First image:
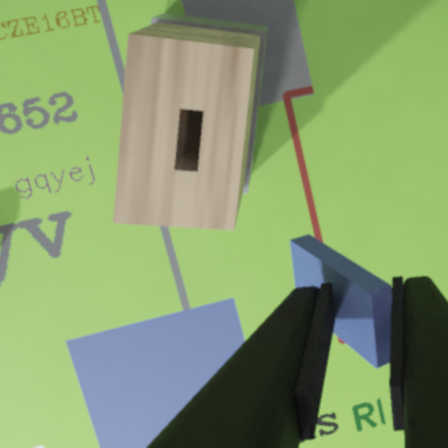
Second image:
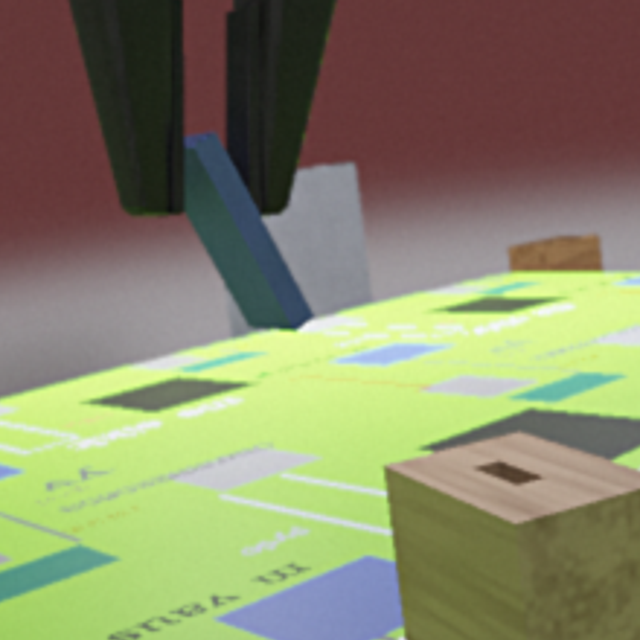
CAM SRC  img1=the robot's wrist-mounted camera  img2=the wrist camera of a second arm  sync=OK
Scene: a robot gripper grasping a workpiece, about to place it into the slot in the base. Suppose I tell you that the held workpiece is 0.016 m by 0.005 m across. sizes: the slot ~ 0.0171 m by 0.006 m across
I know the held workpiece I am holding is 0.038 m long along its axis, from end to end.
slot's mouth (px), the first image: (188, 140)
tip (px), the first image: (302, 267)
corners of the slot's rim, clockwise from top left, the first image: (179, 108), (203, 110), (197, 171), (174, 170)
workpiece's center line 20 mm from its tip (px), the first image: (340, 295)
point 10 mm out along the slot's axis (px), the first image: (183, 150)
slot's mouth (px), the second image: (507, 472)
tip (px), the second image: (281, 323)
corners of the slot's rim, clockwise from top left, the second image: (471, 467), (499, 460), (546, 477), (517, 485)
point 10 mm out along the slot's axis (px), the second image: (502, 420)
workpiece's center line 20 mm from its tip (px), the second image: (231, 231)
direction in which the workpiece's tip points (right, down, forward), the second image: [0.43, 0.79, 0.44]
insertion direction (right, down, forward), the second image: [0.13, 0.97, 0.23]
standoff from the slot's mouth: 32 mm
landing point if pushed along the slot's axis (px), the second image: (305, 489)
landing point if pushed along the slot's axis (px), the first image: (301, 221)
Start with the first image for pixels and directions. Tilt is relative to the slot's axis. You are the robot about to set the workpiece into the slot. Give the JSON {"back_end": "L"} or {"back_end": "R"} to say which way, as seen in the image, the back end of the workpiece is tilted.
{"back_end": "R"}
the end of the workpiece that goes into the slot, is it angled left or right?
left
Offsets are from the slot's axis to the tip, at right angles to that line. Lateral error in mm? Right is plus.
34 mm
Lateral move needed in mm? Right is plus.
-34 mm
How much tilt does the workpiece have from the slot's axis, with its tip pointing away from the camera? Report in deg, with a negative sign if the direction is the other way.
8.8
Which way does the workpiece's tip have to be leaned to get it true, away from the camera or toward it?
Toward
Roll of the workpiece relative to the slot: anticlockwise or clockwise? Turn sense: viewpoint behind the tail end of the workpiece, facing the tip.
anticlockwise
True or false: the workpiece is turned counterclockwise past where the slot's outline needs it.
True
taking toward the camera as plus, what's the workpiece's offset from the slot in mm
-17 mm
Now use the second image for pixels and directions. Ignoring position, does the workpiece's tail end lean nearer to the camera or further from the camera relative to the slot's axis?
nearer
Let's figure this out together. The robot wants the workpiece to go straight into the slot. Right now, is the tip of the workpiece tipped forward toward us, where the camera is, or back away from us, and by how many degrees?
Back away from us, 15.3 degrees.
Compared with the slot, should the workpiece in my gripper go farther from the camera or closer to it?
It should go closer to the camera.
